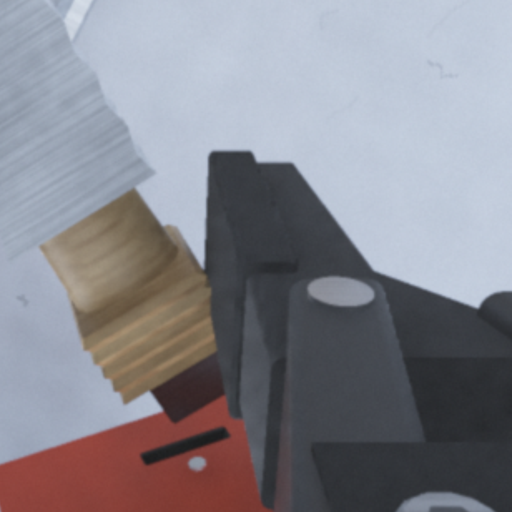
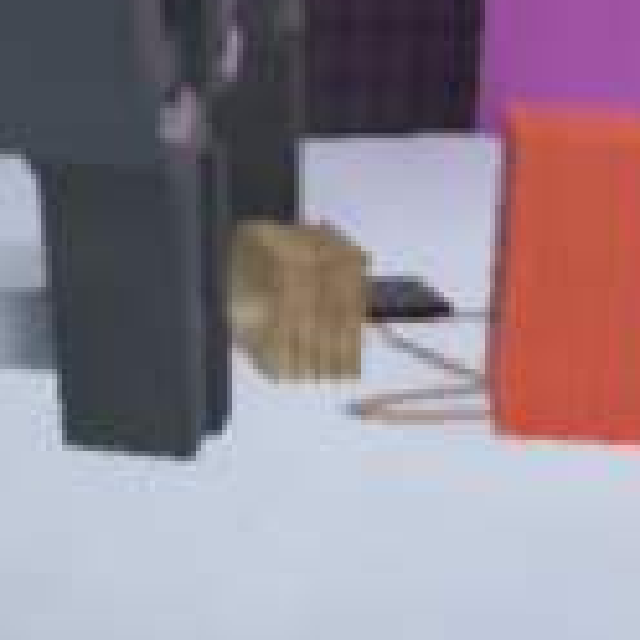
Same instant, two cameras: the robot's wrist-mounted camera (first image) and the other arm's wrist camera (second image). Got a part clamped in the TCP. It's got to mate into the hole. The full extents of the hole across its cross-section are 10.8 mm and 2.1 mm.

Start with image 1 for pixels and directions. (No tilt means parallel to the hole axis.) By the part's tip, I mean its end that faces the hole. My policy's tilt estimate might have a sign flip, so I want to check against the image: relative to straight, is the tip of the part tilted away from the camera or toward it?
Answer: The tip is tilted away from the camera.
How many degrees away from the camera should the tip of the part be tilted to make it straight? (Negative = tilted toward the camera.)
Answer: -5°
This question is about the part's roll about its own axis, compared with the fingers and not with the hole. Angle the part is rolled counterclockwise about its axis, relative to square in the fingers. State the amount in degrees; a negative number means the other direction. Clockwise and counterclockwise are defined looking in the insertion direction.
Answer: 13
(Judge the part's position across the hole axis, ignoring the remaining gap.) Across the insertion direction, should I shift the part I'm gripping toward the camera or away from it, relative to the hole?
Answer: I should shift it toward the camera.
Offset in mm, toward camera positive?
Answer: -0.8 mm
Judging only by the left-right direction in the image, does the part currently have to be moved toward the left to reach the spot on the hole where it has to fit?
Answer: Yes
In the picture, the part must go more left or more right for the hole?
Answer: More left
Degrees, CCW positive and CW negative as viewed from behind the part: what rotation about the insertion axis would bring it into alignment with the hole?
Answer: 6°
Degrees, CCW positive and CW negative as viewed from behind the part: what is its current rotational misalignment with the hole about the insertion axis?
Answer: -6°
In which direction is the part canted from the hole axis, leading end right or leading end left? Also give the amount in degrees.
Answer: 20° right
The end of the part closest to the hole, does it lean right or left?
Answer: It leans right.
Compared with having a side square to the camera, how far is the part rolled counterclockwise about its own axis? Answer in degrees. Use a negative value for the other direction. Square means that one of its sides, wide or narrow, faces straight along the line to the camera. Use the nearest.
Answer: -5
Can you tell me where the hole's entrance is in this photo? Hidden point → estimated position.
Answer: (185, 445)
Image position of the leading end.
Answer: (209, 399)
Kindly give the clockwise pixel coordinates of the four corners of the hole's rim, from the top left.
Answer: (141, 454), (222, 427), (229, 436), (146, 464)
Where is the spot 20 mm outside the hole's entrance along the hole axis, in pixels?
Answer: (161, 306)
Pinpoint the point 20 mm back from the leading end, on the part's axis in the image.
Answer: (128, 279)
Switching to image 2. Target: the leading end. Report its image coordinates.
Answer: (436, 298)
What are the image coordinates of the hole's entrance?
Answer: (493, 310)
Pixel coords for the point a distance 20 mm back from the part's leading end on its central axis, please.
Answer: (251, 301)
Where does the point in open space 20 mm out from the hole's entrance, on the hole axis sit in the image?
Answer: (297, 298)
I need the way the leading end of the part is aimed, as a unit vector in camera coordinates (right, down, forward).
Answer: [0.95, -0.06, 0.31]
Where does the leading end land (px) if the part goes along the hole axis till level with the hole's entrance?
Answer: (492, 302)
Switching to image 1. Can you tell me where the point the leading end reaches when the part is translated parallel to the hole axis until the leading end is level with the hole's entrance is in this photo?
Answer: (214, 437)
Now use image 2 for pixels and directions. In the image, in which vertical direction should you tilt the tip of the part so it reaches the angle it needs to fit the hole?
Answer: Down
